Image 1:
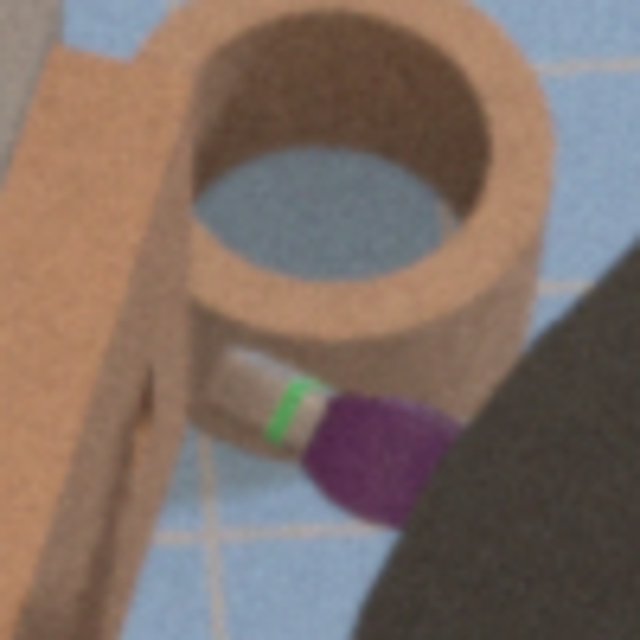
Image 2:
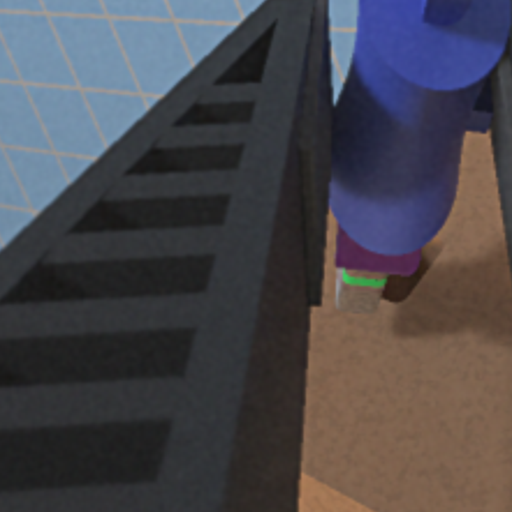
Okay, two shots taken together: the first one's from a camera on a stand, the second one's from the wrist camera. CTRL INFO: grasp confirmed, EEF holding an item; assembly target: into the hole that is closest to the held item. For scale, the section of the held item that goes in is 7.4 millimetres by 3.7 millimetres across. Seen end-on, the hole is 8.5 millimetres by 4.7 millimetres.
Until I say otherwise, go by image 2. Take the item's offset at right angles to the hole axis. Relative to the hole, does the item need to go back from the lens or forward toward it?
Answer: Back from the lens, 5.2 mm.

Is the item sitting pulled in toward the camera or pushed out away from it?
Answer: Pulled in toward the camera, 5.2 mm.

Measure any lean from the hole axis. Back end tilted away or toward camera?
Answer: toward

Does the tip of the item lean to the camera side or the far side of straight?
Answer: It leans to the far side, by 8°.

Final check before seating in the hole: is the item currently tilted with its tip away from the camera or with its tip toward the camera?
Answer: It is tilted with its tip 8° away from the camera.

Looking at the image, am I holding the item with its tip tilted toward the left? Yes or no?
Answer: Yes

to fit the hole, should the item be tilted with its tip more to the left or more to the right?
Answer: right

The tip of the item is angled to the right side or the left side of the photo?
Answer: It is angled to the left side.

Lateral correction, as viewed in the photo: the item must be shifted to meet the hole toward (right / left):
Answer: Right

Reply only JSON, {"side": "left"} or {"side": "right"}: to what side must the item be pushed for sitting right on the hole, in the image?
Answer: {"side": "right"}

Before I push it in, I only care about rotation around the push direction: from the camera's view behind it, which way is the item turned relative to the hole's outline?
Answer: Counterclockwise

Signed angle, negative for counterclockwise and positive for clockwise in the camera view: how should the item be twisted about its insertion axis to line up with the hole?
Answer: 31°
